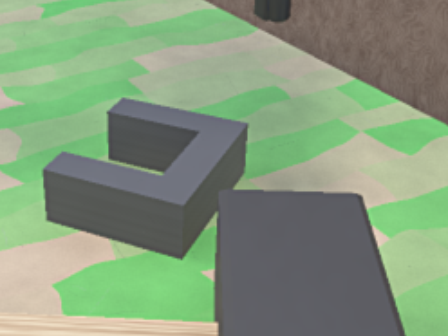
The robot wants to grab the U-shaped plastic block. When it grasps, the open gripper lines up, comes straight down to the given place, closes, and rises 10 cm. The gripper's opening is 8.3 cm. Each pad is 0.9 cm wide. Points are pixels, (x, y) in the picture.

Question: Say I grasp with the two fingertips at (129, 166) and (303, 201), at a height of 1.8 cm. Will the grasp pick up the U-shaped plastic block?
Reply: Yes
